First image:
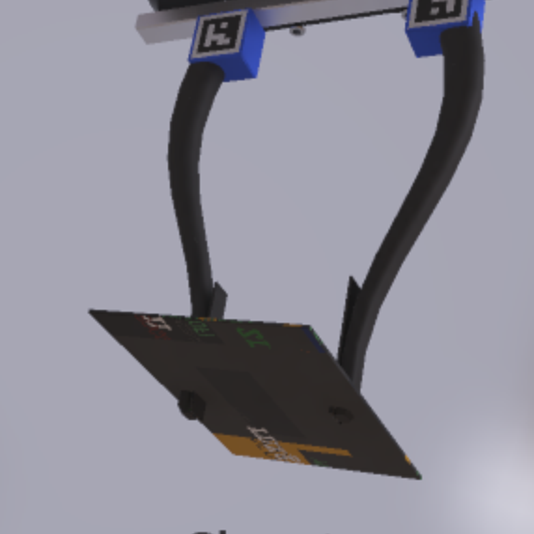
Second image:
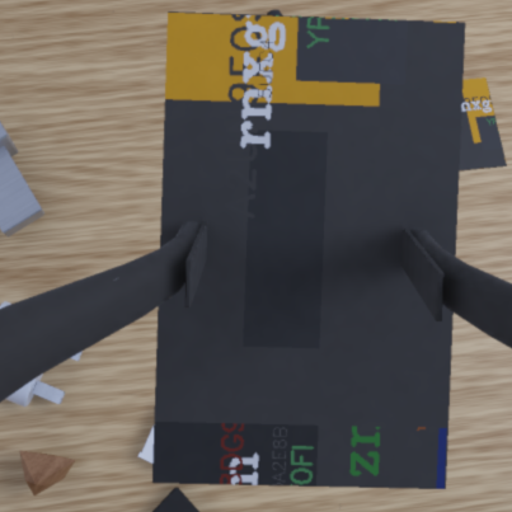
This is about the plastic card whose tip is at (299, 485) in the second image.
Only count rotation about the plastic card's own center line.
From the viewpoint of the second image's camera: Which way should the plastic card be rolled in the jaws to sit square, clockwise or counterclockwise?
clockwise
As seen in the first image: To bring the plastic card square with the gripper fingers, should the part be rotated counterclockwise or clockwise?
counterclockwise
